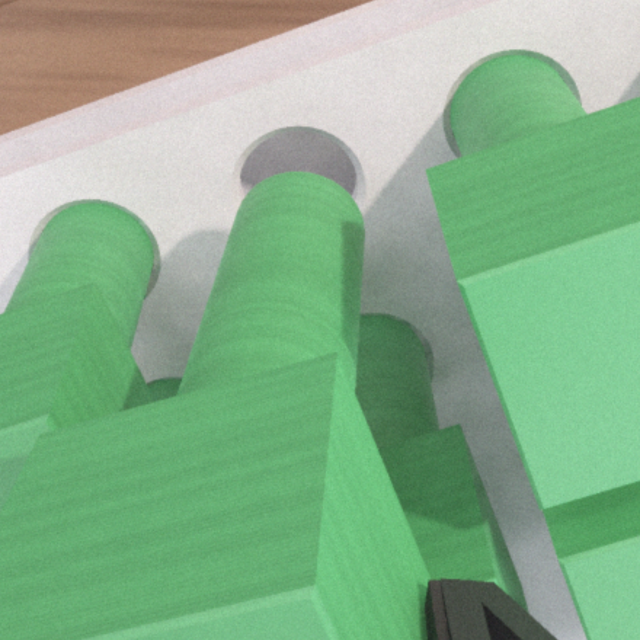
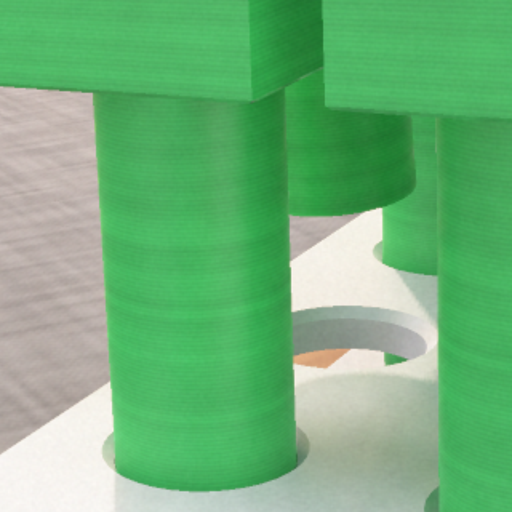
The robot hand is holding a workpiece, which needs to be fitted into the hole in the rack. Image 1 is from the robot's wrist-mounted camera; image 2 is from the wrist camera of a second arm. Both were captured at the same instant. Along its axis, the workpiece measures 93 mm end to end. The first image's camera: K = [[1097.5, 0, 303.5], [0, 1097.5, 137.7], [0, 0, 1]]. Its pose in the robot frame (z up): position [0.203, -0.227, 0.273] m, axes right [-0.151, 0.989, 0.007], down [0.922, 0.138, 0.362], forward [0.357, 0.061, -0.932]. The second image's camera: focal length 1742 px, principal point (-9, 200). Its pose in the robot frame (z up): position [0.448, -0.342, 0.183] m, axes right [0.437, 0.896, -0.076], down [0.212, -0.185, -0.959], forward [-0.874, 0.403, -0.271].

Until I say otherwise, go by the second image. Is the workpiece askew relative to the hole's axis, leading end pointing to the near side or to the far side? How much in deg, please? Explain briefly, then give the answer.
Leading end at (334, 188)
10 mm back along its center line: (327, 112)
If it were straight, that would be at (332, 110)
The difference has a component of 1.1 px to the near side
At about 1.89 px/mm, that's 1.1 / 1.89 = 0.6 mm
Its rear end leans asin(0.6 / 10) = 3° that way, so its leading end points to the far side
Answer: Far side, 3°
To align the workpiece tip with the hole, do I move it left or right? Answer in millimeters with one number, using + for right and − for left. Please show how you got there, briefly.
Leading end at (334, 188), hole at (345, 335)
Gap along the axis ≈ 19.2 mm
Pushed straight in, it lands at (338, 332)
Its miss has a component of 7.3 px left
Scale that way ≈ 7.99 px/mm
Offset = 7.3 / 7.99 = 0.9 mm
Answer: 0.9
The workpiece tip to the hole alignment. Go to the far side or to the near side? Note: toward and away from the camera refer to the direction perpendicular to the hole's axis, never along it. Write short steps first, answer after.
The second image: leading end at (334, 188), hole at (345, 335)
The first image: leading end at (299, 232), hole at (298, 189)
Let g be the gap along the axis, d the offset away from the second image's camera, and s the offset to the right in the second image
s ≈ -0.9 mm
In the second image it looks 18.3 mm out along the axis: 0.94 g + 0.35 d = 18.3
In the first image it looks 6.5 mm out along the axis: 0.41 g - 0.64 d + 0.65 s = 6.5
Solving: g = 19.0 mm, d = 1.1 mm
Answer: Near side
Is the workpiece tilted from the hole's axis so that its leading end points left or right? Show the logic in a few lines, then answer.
Leading end at (334, 188)
10 mm back along its center line: (327, 112)
If it were straight, that would be at (332, 110)
The difference has a component of 5.3 px left
At about 8.27 px/mm, that's 5.3 / 8.27 = 0.6 mm
Its rear end leans asin(0.6 / 10) = 3° that way, so its leading end points right
Answer: Right
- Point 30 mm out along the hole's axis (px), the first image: (298, 274)
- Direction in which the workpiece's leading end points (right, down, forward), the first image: [0.08, -0.36, 0.93]
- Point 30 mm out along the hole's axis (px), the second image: (340, 106)
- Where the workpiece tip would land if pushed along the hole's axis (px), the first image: (299, 181)
